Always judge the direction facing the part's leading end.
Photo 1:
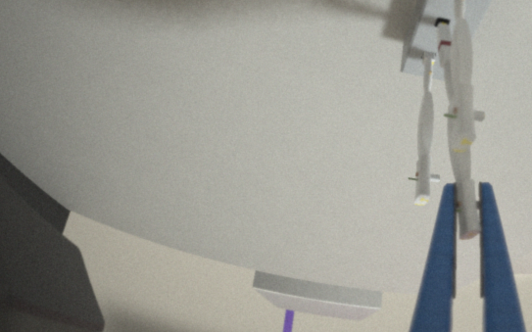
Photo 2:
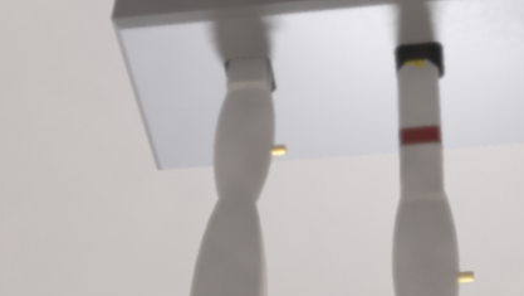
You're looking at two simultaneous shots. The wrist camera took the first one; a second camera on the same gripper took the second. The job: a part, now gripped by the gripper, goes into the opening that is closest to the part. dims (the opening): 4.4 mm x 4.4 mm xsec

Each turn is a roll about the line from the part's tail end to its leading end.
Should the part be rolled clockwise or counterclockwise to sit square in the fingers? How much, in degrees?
21° clockwise
